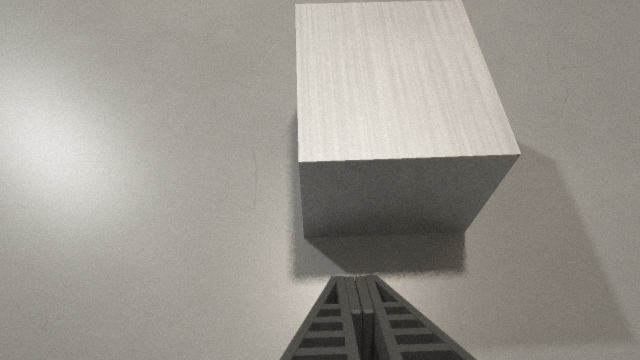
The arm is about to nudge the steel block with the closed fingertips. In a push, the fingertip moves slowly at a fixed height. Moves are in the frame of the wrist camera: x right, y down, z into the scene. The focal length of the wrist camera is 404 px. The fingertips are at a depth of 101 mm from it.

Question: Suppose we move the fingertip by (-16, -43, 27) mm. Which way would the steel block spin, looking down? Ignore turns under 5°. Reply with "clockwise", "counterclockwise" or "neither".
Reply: clockwise
